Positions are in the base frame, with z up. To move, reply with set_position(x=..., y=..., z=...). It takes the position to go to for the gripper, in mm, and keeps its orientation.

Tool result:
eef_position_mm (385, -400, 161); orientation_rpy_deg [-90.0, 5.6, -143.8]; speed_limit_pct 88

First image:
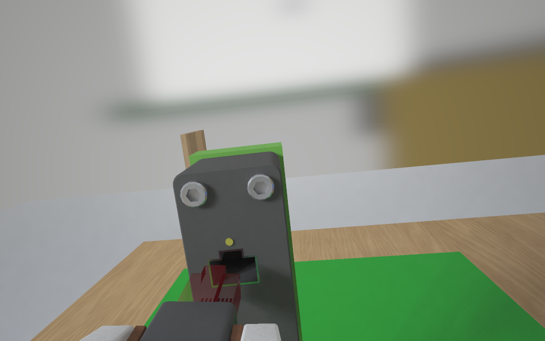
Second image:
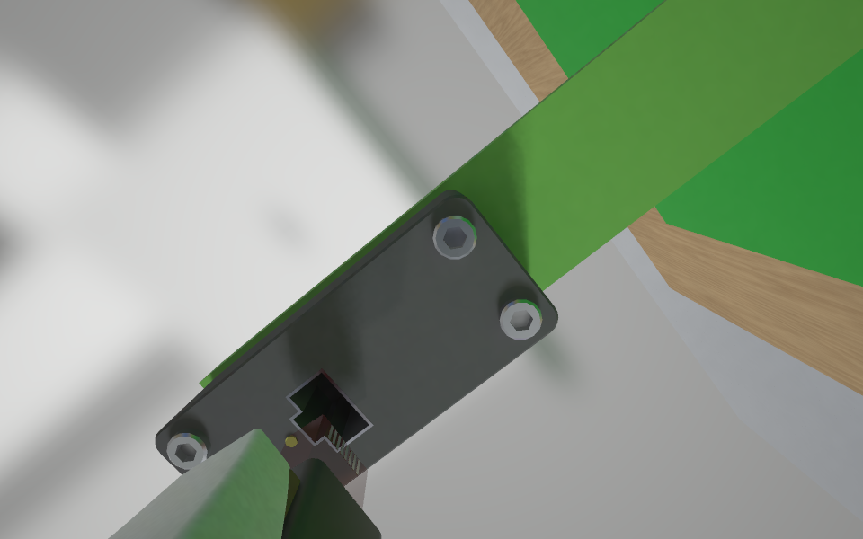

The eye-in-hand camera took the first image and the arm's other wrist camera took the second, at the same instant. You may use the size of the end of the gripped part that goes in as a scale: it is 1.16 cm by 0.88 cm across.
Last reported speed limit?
88%

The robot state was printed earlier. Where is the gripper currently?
(385, -400, 161)
